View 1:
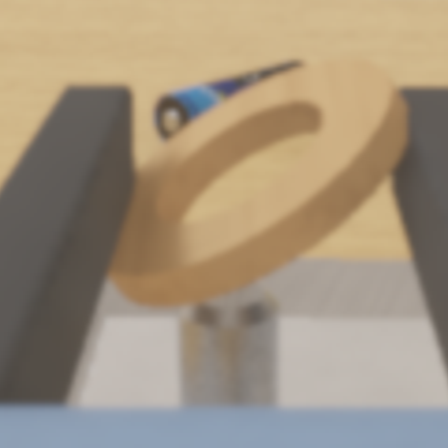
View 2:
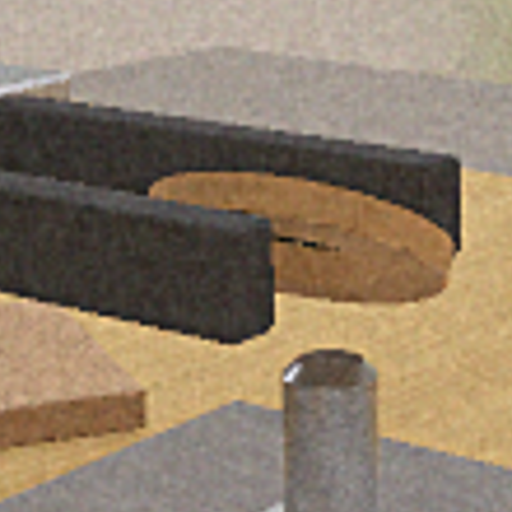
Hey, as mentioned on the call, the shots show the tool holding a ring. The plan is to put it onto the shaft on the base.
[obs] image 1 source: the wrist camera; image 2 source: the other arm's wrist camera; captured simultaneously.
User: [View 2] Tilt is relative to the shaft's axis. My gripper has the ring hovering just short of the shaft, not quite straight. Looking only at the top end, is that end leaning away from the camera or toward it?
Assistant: Away from the camera.
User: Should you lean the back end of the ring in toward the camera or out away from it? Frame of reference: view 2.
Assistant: toward
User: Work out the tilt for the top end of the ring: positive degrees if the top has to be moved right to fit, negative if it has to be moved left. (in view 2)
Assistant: -11°
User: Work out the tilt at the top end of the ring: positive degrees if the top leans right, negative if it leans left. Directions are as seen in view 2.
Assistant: +11°
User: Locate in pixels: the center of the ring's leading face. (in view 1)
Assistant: (260, 192)
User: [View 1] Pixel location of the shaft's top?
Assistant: (229, 292)
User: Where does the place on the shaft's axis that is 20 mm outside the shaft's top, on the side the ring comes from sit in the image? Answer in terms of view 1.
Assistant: (228, 144)
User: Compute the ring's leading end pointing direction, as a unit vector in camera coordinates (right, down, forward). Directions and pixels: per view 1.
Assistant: [0.48, 0.78, 0.40]
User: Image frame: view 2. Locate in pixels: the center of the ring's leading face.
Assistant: (293, 260)
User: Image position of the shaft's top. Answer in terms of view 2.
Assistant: (329, 359)
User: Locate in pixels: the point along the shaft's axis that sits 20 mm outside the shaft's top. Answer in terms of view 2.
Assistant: (328, 219)
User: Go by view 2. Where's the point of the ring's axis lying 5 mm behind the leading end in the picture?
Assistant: (299, 225)
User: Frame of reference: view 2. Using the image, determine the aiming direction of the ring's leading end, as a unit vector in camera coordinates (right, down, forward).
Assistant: [-0.19, 0.96, -0.23]
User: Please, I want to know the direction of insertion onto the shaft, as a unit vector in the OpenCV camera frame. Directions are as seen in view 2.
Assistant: [0.02, 0.96, 0.28]
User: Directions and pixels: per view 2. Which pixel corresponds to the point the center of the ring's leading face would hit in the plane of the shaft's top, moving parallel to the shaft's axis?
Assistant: (294, 363)
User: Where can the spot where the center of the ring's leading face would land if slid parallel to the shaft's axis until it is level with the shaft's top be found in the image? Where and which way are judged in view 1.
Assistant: (259, 301)
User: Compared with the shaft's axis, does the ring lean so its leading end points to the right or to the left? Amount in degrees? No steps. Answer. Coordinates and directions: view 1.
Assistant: Right, 30°
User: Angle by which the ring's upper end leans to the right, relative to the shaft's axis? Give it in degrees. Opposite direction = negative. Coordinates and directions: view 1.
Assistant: -30
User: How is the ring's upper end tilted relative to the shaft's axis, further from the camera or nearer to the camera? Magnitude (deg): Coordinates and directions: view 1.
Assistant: Nearer, 9°
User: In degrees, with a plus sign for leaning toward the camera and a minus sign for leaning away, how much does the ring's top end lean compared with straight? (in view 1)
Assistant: +9°
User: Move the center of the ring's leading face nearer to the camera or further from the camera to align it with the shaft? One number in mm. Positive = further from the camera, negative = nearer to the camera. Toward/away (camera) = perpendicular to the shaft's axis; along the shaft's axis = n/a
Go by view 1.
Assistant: +3.1
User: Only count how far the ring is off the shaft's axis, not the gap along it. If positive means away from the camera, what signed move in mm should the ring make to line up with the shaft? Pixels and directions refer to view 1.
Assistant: +3.1 mm
